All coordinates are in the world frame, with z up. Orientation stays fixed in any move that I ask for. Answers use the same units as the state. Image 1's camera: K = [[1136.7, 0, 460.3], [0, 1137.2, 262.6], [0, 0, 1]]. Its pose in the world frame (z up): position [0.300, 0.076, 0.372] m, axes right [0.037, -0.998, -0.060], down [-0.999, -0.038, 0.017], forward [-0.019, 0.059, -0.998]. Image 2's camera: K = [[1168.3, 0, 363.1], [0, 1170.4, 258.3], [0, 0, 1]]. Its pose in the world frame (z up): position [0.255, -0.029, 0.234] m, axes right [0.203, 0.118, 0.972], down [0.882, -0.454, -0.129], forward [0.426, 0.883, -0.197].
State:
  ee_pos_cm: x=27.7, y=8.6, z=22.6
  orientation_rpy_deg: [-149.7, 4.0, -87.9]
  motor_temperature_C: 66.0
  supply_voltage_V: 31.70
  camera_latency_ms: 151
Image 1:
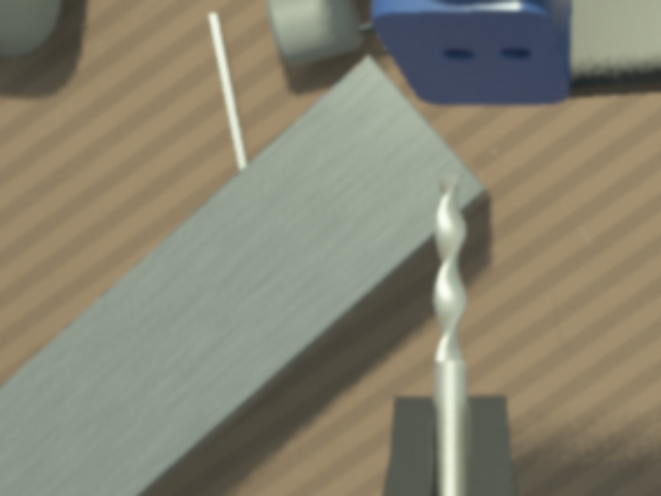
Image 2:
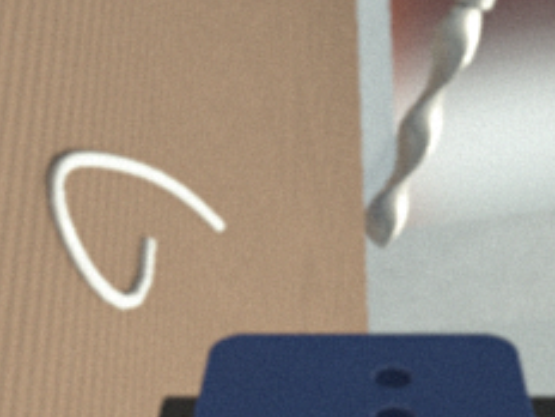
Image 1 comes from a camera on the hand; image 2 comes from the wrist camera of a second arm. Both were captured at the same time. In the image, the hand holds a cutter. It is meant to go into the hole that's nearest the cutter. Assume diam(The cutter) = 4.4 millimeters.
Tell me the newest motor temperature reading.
66.0 C
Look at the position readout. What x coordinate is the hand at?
27.7 cm
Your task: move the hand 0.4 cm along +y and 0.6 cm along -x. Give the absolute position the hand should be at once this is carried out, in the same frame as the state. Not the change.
x=27.1, y=9.0, z=22.6
